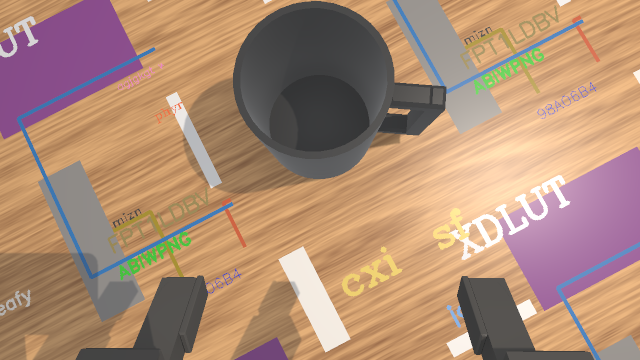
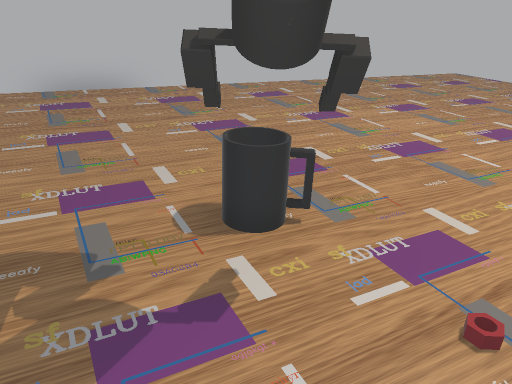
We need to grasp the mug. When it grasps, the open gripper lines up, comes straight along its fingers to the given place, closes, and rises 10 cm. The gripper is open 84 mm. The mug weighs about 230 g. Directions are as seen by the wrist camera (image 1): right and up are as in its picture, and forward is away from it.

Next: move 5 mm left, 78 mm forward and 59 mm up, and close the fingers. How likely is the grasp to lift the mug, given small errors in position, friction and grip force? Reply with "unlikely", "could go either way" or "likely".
could go either way

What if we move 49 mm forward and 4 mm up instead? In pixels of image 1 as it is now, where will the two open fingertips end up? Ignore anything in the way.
[234, 250] and [423, 250]

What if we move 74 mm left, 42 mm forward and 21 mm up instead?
[60, 212] and [254, 211]

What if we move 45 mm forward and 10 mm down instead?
[233, 283] and [425, 283]

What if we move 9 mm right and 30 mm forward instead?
[248, 265] and [457, 265]

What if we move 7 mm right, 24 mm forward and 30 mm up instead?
[240, 193] and [457, 192]

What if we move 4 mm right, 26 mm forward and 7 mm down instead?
[233, 287] and [447, 288]

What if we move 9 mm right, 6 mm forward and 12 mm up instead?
[237, 246] and [480, 246]
